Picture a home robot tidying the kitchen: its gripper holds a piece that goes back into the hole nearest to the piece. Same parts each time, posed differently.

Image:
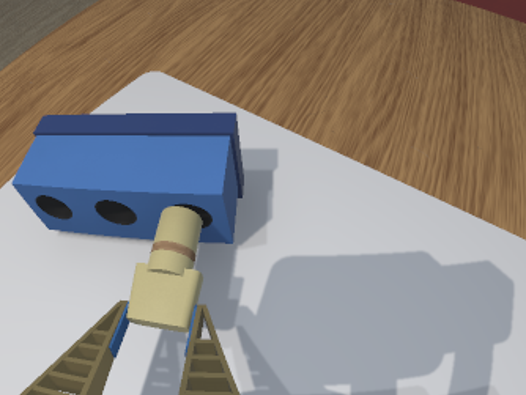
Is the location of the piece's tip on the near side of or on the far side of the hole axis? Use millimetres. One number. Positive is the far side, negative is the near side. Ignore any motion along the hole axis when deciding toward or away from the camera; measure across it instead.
-1
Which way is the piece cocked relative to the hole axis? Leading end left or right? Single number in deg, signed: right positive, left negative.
3
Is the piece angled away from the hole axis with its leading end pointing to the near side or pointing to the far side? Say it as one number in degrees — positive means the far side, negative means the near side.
-1
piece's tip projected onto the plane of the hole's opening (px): [182, 214]
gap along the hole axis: 1 mm

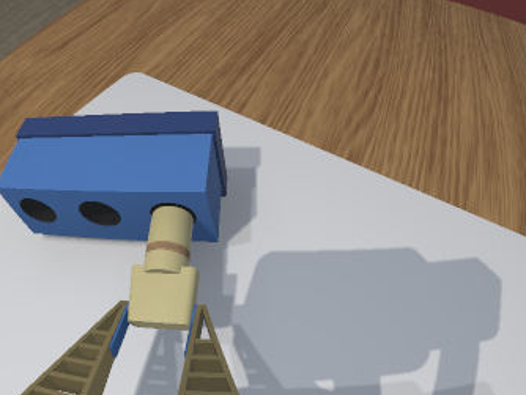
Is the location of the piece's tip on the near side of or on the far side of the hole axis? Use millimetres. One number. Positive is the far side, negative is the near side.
0
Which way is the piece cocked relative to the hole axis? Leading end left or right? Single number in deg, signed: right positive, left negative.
0
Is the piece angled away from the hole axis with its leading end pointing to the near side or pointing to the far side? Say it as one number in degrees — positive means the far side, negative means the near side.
0
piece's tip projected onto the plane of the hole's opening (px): [173, 216]
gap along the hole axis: 1 mm

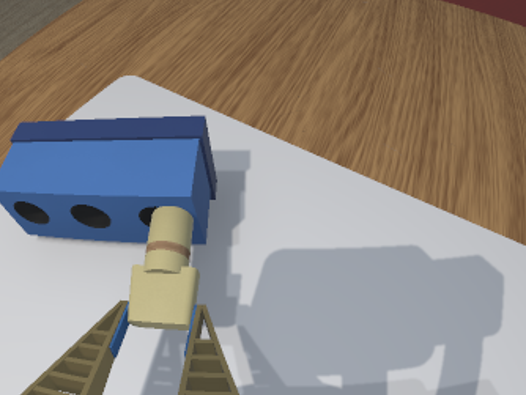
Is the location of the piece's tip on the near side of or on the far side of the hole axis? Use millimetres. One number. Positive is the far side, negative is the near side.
-5
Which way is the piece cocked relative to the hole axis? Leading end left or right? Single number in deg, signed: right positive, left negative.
0
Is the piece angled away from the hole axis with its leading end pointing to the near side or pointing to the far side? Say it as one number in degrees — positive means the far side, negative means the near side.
0
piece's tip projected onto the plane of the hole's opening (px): [173, 215]
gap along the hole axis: 1 mm

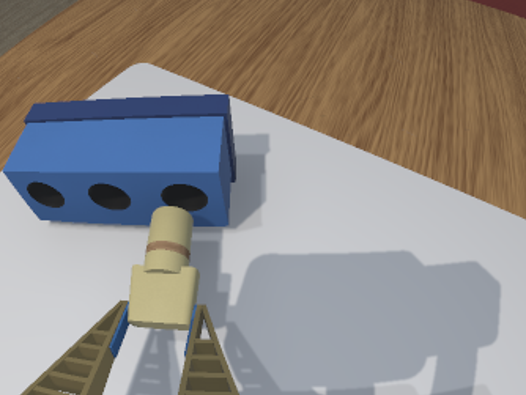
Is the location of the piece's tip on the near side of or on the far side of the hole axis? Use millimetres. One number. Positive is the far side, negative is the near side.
6
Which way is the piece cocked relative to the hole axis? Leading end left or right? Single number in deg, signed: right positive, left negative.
0
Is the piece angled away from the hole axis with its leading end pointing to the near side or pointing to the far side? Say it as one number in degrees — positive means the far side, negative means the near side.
0
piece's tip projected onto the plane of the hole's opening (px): [174, 204]
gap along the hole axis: 6 mm

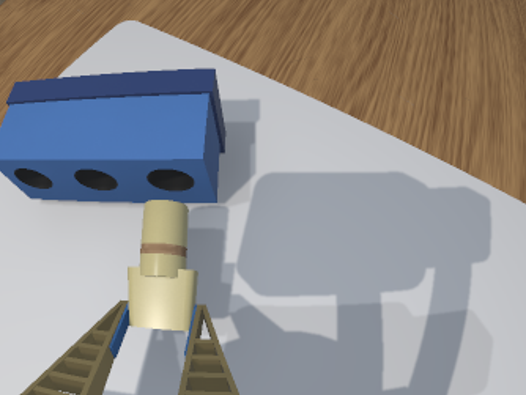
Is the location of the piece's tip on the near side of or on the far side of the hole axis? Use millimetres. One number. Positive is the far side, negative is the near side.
-3
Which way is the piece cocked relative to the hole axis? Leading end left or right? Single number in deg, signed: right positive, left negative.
-2
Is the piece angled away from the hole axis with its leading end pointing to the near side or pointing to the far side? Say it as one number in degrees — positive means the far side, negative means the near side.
-8
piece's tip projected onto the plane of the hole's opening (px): [169, 177]
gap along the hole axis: 12 mm

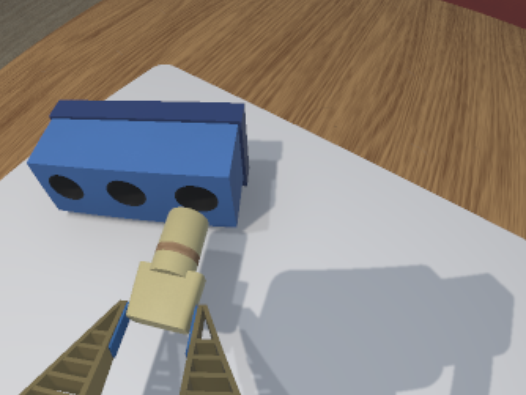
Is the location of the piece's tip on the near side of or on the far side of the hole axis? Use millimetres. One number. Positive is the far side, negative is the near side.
-4
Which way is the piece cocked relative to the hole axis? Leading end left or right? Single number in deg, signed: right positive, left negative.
5
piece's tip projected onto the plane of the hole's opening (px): [194, 194]
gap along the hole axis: 12 mm

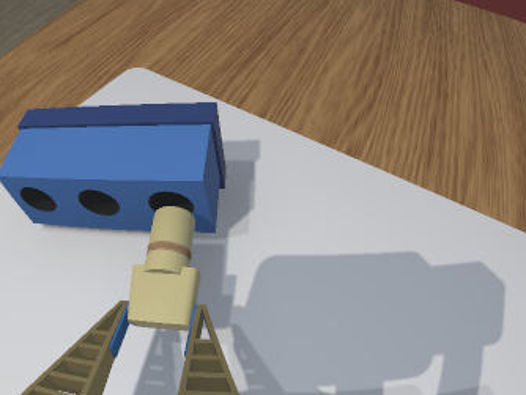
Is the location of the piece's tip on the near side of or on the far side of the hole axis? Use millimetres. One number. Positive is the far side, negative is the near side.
1
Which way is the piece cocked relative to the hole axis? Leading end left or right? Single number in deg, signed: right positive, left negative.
1
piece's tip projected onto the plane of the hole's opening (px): [176, 207]
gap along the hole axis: 5 mm

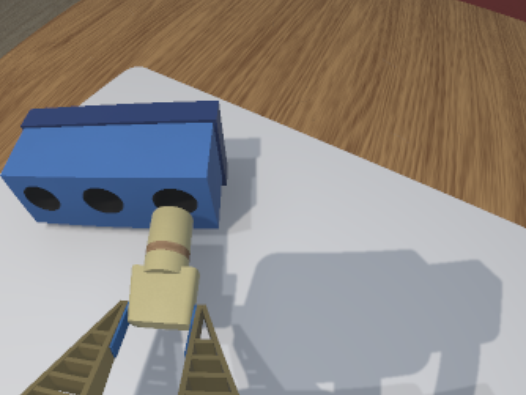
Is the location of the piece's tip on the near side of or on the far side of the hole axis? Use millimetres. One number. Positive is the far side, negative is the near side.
0
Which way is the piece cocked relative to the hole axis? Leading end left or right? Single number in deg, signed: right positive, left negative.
0
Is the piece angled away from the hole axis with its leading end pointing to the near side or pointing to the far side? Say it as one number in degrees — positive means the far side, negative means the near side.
0
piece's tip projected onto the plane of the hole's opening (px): [175, 202]
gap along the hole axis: 7 mm
